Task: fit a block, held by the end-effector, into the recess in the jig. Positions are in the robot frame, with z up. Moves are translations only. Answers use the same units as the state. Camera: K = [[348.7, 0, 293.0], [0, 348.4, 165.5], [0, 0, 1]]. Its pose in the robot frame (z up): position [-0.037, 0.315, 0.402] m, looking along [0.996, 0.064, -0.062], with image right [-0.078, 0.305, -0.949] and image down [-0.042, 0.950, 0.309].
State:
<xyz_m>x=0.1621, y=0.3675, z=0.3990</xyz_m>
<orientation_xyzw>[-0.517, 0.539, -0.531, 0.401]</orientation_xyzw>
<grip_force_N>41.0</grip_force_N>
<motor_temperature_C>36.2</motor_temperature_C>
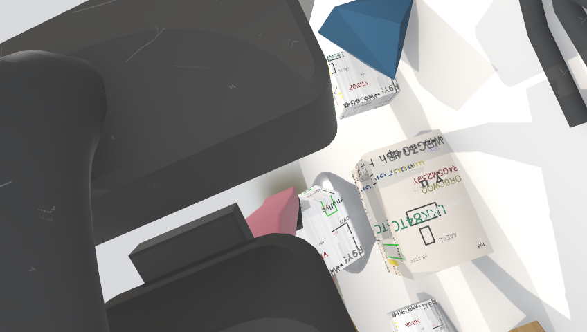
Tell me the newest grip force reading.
41.0 N

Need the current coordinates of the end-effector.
x=0.1621, y=0.3675, z=0.3990
